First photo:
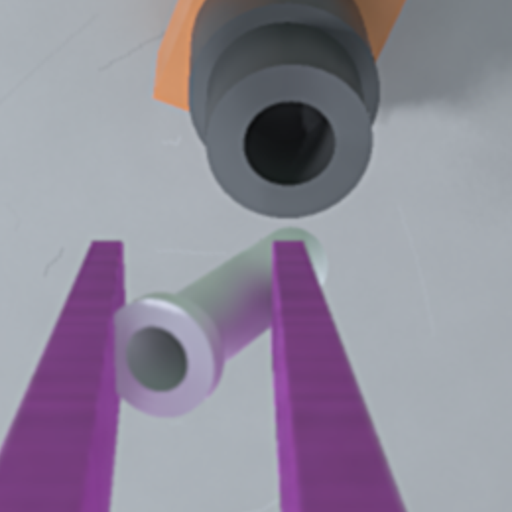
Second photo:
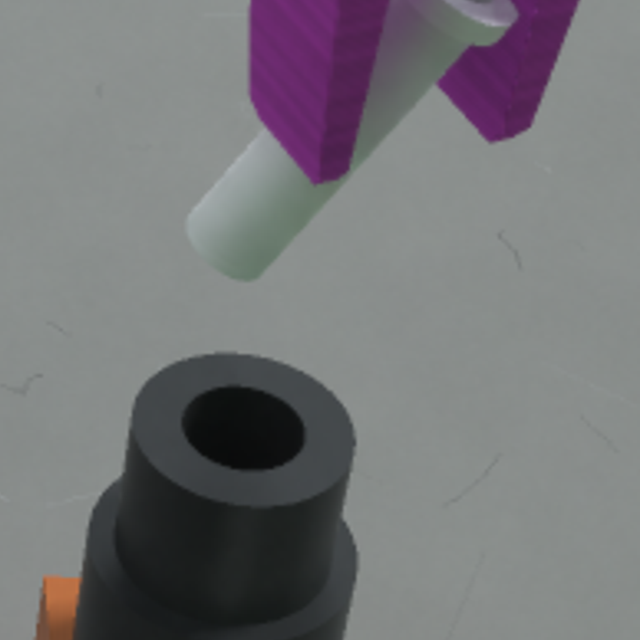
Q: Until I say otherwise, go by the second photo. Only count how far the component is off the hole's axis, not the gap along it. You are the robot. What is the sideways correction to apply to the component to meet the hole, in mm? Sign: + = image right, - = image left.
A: +4 mm
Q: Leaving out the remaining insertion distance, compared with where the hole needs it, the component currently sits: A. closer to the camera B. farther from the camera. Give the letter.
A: B
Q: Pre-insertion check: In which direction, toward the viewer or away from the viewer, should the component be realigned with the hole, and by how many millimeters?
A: Toward the viewer, 5 mm
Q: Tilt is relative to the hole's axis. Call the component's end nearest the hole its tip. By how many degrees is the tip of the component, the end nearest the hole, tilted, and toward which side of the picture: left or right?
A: 27° to the left
